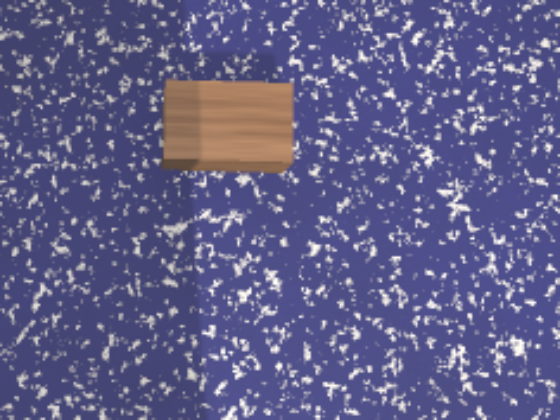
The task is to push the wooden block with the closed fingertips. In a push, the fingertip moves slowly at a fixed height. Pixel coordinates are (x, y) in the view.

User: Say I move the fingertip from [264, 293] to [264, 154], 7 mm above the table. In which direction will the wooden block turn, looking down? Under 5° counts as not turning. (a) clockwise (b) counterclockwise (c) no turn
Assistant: b
